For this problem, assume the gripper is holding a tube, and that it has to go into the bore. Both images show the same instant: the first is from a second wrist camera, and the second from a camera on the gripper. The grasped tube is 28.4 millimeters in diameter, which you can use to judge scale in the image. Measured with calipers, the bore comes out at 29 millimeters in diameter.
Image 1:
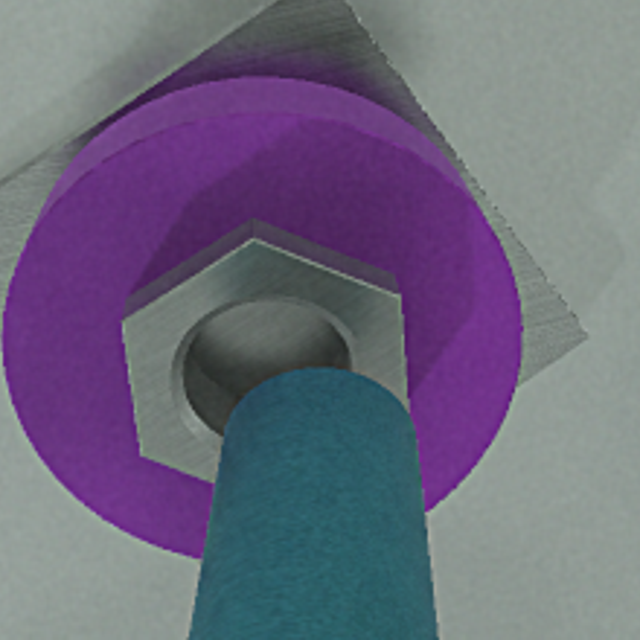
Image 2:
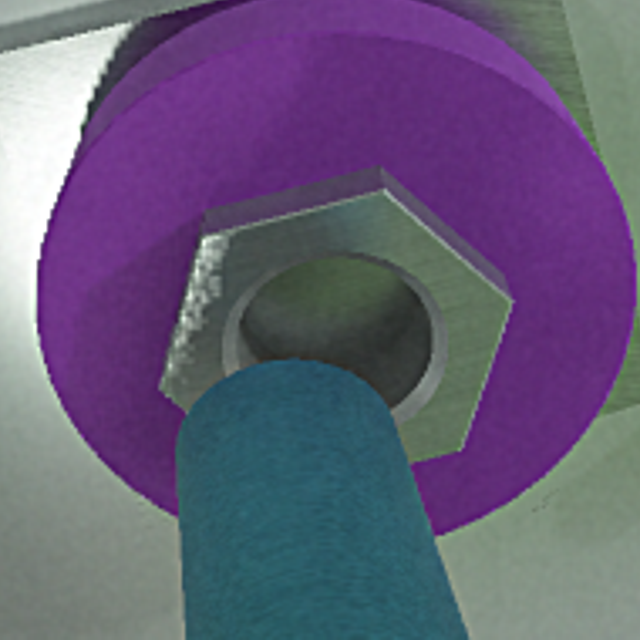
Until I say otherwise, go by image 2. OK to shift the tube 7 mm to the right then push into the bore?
Not yet. Tilt the tube's back end 5° to the left, pivoting on its tip. Then make that move, and slide it straight in.
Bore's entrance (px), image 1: (268, 381)
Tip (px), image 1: (319, 449)
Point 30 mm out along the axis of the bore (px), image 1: (273, 471)
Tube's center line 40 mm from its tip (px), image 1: (314, 616)
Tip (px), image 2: (287, 452)
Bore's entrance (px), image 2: (335, 350)
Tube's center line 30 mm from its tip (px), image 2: (313, 588)
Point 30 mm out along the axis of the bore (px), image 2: (345, 456)
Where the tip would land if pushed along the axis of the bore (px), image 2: (285, 353)
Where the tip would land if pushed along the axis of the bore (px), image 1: (308, 366)
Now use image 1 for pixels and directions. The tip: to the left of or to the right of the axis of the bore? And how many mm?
Right, 7 mm
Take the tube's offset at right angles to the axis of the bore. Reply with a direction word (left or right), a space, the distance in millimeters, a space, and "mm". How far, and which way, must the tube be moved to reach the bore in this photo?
left 7 mm
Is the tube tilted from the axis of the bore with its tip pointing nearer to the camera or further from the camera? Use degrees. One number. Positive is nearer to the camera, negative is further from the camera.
+1
